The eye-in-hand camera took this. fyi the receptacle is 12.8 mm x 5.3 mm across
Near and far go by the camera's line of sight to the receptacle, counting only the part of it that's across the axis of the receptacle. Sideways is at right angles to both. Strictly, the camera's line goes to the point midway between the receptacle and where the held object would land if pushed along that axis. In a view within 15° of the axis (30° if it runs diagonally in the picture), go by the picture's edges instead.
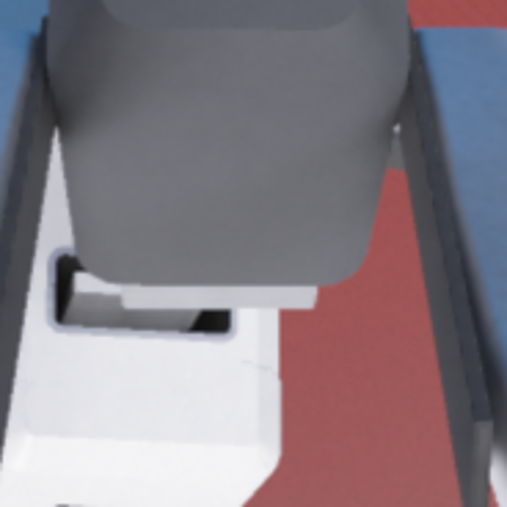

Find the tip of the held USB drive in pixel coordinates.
(218, 275)
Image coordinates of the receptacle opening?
(143, 294)
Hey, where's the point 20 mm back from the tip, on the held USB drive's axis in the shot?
(223, 158)
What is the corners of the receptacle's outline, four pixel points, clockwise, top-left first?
(55, 253), (230, 264), (231, 335), (52, 325)
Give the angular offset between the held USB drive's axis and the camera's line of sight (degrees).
18
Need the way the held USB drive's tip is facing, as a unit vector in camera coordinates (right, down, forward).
[-0.02, 0.49, 0.87]
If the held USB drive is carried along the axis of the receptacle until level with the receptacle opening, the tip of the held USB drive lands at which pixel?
(169, 358)
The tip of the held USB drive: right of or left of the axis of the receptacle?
right
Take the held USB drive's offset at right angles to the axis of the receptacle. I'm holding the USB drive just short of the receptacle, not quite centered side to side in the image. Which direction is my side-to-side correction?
Leftward.
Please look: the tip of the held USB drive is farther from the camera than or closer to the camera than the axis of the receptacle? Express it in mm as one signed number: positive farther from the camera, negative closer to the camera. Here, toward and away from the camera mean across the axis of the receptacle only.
-3
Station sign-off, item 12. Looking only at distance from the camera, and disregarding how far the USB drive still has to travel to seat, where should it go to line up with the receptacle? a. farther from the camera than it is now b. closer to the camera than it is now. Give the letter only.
a
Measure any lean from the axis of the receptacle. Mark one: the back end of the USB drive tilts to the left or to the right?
left
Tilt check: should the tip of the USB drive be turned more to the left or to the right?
left
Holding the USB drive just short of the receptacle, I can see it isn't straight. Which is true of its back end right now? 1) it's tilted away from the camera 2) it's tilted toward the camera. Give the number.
2
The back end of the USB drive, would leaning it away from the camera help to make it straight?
Yes
